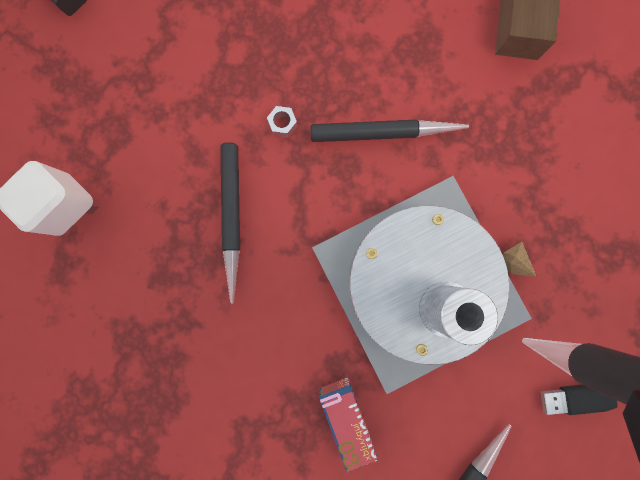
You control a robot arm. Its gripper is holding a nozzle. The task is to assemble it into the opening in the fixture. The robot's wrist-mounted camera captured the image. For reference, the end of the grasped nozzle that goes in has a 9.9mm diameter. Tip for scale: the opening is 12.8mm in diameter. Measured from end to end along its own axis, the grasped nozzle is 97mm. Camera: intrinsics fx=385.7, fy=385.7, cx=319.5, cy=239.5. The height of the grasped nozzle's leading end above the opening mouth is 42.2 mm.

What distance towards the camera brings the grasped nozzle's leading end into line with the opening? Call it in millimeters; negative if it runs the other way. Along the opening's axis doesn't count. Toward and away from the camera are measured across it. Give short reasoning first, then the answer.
Tip at (525, 340), opening at (469, 316)
Gap along the axis ≈ 42.2 mm
Pushed straight in, it lands at (476, 323)
Its miss has a component of 8.3 px farther from the camera
Scale that way ≈ 2.26 px/mm
Offset = 8.3 / 2.26 = 3.7 mm
Final answer: +3.7
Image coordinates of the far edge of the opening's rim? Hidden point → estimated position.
(483, 321)
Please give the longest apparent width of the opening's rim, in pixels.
29 px
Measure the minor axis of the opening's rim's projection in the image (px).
28 px
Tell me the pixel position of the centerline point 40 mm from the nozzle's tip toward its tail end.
(612, 372)
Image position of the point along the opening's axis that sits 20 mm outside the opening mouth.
(488, 322)
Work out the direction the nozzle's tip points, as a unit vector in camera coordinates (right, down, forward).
[0.02, 0.07, 1.00]
